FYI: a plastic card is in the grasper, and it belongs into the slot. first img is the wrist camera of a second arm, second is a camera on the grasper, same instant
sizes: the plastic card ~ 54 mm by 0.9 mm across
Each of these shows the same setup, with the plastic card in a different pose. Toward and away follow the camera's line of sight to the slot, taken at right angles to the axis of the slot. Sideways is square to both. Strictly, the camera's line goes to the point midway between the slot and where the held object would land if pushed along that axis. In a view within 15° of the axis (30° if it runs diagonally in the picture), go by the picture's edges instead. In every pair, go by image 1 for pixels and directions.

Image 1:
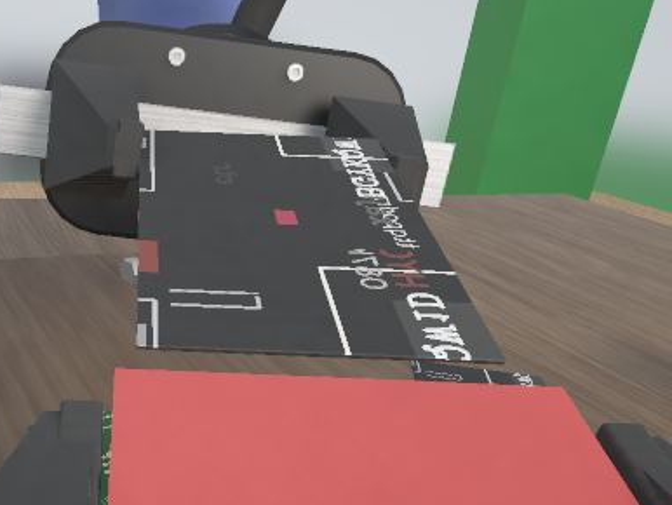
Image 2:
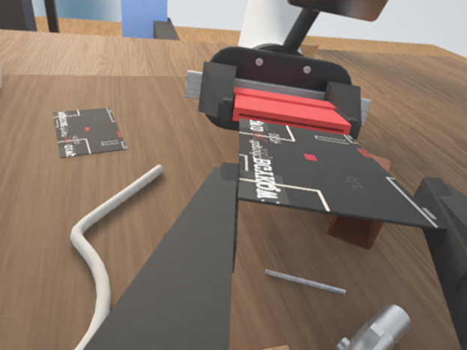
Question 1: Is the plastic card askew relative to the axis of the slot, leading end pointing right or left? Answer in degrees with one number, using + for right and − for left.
0
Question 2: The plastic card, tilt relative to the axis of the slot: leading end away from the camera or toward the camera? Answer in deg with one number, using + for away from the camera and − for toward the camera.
0
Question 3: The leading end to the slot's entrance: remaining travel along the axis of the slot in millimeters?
10.0 mm

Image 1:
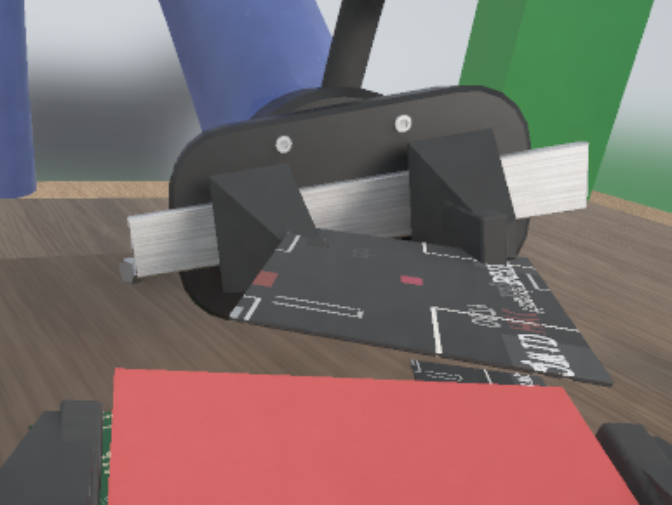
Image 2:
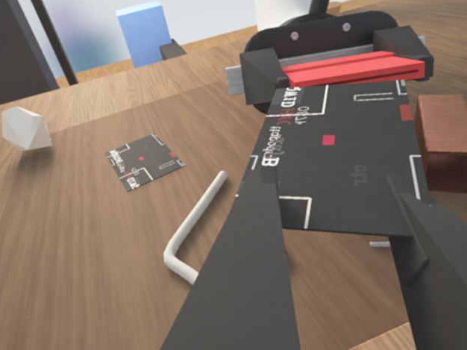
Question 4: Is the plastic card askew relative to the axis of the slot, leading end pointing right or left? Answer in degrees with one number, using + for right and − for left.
-8
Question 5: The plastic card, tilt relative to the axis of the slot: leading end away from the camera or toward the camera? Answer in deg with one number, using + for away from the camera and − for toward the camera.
-22
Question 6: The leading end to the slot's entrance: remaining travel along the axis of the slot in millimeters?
10.9 mm

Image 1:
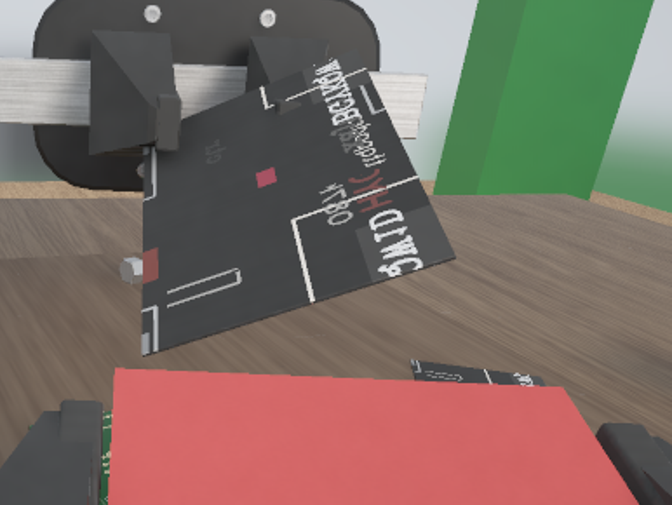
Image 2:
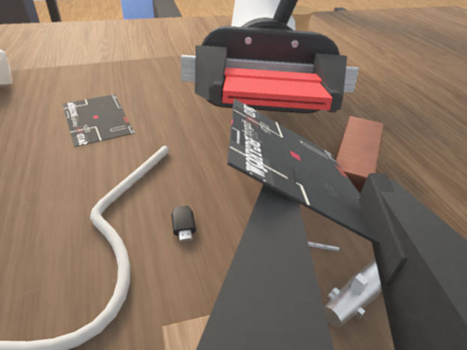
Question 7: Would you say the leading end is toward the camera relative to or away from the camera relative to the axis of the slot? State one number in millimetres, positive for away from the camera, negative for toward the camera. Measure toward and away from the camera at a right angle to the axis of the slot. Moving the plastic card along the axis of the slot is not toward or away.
4.0
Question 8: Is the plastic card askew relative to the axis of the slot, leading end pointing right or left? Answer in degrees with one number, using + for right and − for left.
-2
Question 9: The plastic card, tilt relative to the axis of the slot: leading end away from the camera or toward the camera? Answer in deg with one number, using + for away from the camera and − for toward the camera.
5
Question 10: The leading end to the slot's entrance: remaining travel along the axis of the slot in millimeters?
29.9 mm

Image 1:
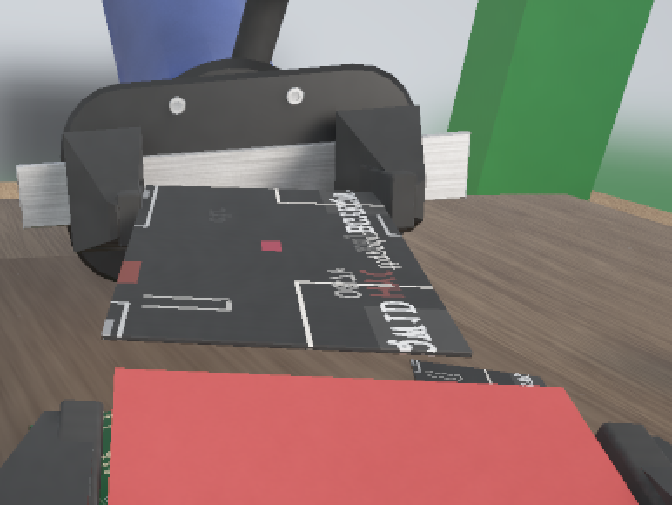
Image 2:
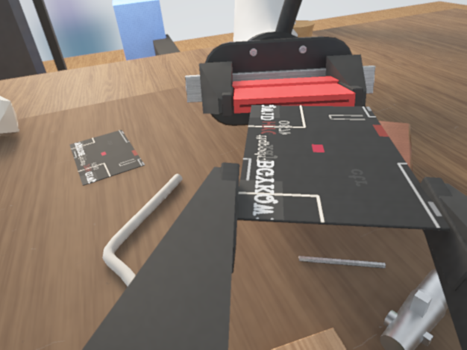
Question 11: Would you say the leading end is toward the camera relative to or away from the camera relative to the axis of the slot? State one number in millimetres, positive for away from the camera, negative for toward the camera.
-2.4
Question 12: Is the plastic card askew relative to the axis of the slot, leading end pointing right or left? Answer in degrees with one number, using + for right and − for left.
-1
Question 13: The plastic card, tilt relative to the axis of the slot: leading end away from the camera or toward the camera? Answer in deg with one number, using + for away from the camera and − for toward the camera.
-10
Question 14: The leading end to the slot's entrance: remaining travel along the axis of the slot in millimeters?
11.4 mm

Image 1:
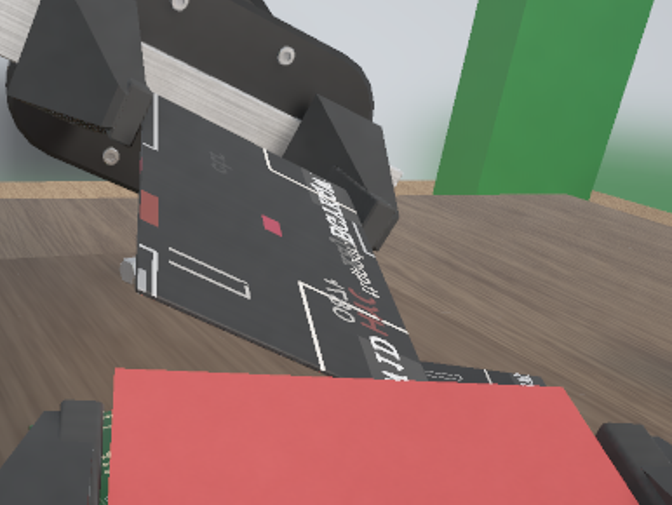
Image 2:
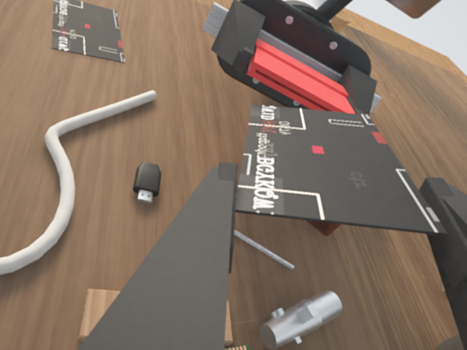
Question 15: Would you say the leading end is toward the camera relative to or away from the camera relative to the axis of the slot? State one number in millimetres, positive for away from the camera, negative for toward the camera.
0.5
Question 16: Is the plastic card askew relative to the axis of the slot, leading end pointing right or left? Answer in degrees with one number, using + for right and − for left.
-1
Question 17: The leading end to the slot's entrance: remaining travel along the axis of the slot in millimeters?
10.7 mm

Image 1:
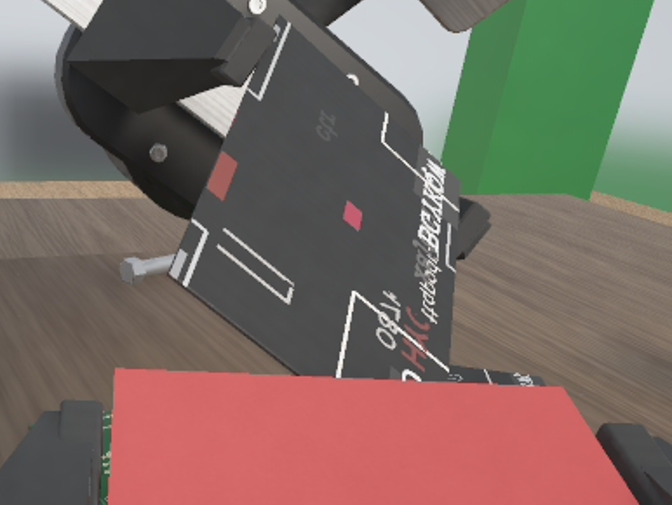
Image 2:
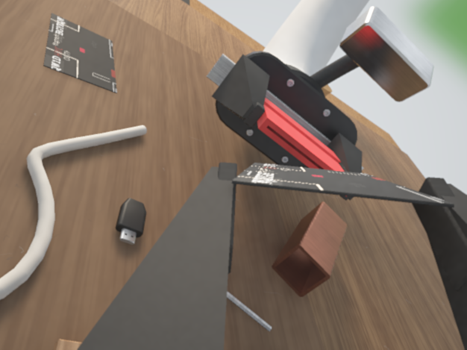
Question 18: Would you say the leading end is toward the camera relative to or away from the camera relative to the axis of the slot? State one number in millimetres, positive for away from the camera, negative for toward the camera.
2.1
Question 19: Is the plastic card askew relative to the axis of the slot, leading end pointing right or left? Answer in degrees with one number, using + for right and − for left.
-18
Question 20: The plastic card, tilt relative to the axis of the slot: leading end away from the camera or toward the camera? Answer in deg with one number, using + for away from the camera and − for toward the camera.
3
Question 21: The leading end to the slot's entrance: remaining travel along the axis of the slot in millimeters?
6.3 mm
